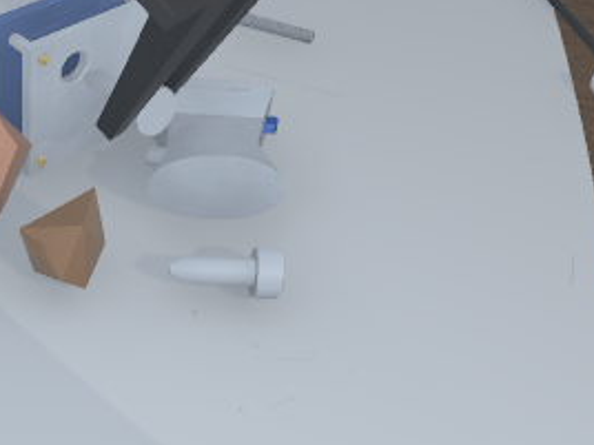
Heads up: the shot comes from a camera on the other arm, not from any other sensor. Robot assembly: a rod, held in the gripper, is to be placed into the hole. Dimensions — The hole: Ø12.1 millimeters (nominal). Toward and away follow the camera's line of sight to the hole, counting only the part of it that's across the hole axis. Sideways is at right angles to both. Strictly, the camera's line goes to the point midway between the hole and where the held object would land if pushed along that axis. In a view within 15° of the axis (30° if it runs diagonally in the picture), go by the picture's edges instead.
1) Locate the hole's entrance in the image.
[75, 67]
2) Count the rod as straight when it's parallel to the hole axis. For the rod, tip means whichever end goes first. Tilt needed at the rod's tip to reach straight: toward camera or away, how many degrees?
Toward, 8°
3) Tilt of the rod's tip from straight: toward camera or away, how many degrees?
Away, 8°
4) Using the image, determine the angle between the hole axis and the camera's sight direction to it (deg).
52
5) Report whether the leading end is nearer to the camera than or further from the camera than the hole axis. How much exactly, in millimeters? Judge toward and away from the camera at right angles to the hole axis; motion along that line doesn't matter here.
1.5 mm further
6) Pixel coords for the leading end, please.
[87, 76]
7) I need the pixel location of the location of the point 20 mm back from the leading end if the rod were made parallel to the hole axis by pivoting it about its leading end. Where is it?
[125, 101]
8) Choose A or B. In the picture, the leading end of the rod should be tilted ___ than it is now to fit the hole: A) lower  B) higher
B
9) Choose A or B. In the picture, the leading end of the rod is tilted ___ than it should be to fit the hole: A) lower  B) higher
A
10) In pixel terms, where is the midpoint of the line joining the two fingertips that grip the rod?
[131, 115]
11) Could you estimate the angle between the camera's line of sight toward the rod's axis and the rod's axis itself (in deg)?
45
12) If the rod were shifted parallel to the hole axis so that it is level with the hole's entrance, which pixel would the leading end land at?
[77, 69]
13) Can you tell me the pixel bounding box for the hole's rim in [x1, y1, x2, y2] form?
[62, 52, 88, 82]
